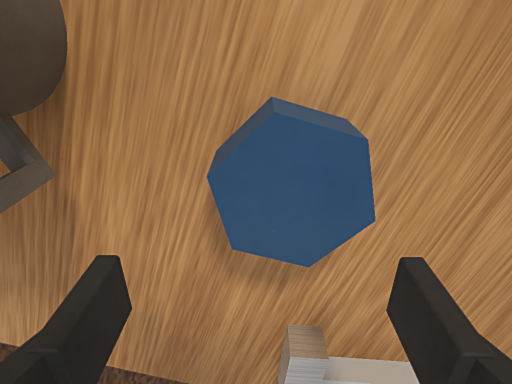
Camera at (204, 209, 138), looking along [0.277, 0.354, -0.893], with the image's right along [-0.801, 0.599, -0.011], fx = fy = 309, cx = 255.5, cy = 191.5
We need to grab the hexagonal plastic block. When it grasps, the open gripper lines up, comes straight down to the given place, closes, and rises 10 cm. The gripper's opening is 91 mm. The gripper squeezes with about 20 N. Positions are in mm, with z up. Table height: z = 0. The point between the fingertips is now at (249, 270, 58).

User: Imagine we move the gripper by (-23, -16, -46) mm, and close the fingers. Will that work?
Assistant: Yes

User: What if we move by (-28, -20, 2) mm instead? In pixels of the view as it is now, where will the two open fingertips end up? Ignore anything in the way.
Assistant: (139, 203) and (452, 204)

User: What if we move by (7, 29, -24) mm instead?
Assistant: (183, 291) and (384, 293)
